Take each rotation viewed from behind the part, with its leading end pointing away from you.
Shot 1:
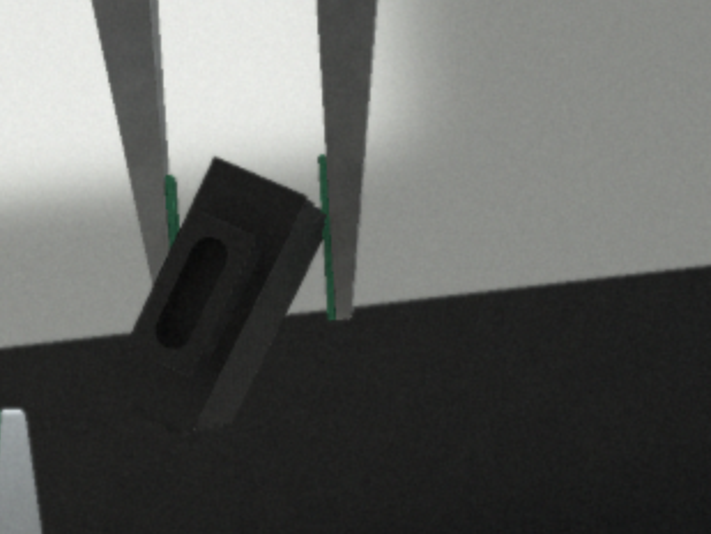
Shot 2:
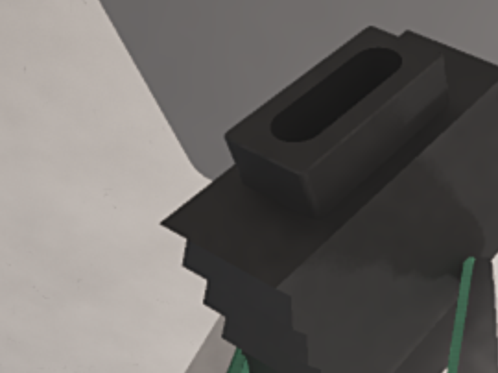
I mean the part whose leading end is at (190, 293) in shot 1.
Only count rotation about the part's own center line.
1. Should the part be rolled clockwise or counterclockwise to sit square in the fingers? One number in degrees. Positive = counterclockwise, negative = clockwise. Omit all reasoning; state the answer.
-30
